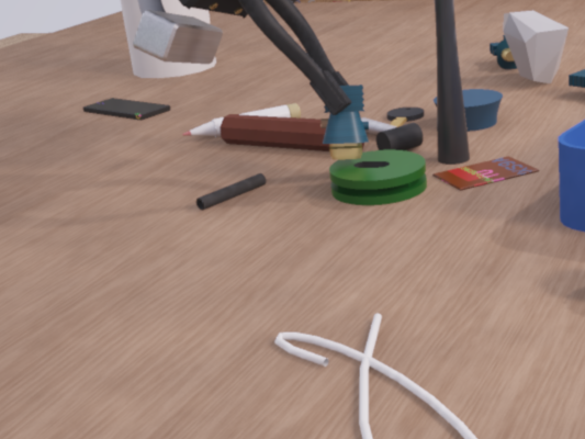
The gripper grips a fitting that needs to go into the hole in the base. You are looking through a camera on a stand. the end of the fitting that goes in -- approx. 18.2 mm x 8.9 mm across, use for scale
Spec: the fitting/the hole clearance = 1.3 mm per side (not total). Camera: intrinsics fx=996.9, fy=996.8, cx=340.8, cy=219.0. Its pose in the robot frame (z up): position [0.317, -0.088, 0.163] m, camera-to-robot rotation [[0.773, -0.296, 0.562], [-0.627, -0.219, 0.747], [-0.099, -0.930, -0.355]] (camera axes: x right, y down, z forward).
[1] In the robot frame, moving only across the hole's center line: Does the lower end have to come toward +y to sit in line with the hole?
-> No

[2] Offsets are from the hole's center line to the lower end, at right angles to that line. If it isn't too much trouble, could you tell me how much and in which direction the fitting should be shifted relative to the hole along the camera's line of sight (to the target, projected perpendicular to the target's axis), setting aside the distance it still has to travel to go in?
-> 4.6 mm toward the camera

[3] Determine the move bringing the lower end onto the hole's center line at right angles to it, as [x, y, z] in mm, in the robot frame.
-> [8.1, -12.3, 0.0]

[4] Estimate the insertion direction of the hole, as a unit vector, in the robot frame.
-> [0.00, 0.00, -1.00]

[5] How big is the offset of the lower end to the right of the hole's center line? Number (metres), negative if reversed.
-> -0.0140

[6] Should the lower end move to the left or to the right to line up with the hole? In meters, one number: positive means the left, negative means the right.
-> -0.0140

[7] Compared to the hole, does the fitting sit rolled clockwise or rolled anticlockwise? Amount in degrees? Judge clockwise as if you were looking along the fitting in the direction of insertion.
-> Anticlockwise, 15°

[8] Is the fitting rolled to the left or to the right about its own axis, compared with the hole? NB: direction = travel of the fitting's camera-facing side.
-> Right

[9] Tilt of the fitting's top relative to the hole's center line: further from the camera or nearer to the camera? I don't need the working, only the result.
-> Further

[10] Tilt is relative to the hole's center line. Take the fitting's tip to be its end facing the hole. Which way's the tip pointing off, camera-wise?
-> Toward the camera.
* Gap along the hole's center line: 0.0032 m
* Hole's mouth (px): (371, 164)
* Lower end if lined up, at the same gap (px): (371, 159)
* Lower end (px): (346, 158)
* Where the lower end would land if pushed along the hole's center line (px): (346, 164)

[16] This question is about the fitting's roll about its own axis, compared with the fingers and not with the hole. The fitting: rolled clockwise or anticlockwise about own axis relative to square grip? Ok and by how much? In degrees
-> Anticlockwise, 16°
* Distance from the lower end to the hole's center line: 0.0147 m
